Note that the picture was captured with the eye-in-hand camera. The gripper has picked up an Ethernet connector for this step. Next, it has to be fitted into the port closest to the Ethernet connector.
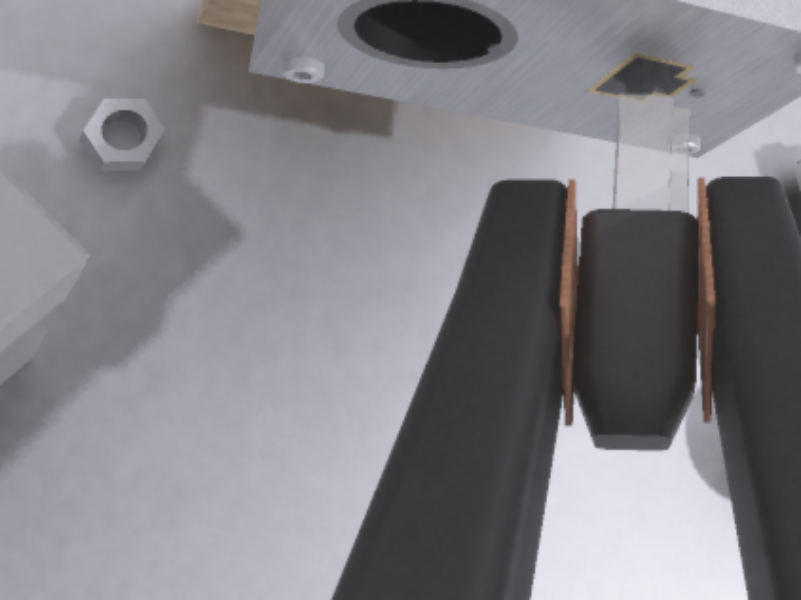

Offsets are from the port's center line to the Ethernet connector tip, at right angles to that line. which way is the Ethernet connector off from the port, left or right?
right
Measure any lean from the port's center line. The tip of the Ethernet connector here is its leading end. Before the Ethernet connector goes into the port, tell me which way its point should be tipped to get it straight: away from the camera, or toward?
Toward
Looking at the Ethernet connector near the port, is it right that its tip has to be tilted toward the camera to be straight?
Yes
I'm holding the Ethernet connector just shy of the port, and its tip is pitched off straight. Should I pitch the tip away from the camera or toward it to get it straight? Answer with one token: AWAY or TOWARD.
TOWARD
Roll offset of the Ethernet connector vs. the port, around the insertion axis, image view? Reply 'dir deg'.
ccw 28
